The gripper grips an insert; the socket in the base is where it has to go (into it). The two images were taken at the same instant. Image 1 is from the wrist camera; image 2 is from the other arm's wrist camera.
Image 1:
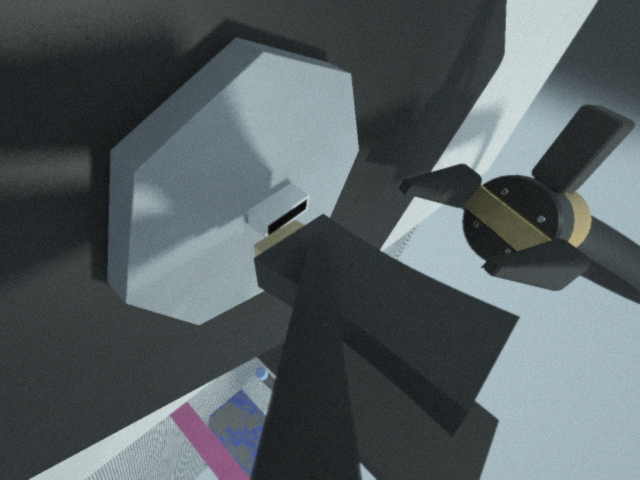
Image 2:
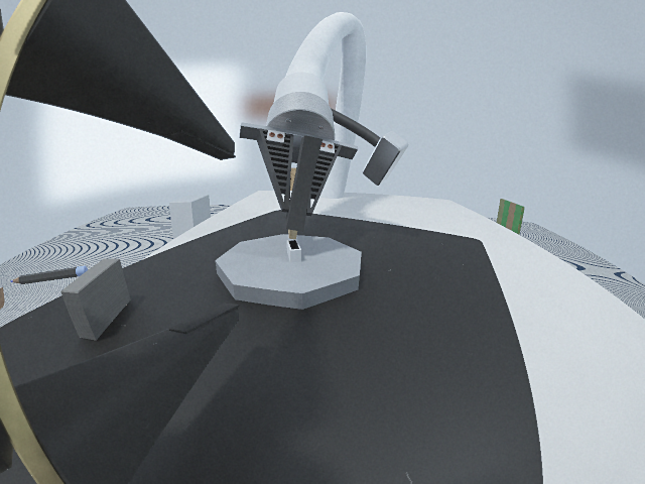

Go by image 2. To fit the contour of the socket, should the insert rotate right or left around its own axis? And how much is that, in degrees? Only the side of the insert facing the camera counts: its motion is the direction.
5° right

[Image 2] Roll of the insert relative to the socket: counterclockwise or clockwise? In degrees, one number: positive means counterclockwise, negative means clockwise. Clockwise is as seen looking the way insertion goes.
-5

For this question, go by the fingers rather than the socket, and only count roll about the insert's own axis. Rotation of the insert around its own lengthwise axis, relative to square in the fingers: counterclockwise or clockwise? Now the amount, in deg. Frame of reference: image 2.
5° clockwise

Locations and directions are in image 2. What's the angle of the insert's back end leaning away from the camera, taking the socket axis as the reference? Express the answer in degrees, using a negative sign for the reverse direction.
1

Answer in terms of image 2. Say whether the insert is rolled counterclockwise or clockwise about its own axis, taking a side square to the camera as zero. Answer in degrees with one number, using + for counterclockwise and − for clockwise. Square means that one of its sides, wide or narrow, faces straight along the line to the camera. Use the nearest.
5

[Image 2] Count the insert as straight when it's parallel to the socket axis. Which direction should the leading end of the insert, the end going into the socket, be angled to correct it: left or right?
right

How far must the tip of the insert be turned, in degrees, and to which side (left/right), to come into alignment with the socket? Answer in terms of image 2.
11 degrees, right

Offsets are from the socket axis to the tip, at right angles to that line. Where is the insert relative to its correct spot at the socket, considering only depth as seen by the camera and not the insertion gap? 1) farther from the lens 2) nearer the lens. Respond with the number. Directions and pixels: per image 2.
1
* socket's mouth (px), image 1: [288, 216]
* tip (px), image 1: [274, 237]
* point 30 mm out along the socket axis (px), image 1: [344, 259]
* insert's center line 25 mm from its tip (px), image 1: [323, 268]
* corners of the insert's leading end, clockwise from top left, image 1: [253, 244], [293, 220], [294, 231], [255, 256]
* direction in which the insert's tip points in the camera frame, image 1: [-0.74, -0.43, 0.51]
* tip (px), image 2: [291, 235]
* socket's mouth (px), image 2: [293, 244]
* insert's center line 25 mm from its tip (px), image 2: [297, 207]
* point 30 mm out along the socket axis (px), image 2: [293, 208]
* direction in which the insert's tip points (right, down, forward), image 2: [-0.21, 0.93, 0.31]
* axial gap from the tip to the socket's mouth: 4.2 mm
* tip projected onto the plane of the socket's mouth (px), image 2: [291, 240]
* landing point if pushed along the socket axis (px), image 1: [267, 231]

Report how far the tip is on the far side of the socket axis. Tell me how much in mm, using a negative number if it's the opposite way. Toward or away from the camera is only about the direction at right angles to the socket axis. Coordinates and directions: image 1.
-5.9

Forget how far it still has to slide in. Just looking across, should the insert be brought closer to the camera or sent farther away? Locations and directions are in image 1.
farther away

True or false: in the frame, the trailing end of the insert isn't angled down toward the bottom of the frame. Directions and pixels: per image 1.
True

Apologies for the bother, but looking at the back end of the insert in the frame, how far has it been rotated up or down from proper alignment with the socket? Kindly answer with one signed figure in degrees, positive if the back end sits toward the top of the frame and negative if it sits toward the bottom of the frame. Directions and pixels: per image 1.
+6°
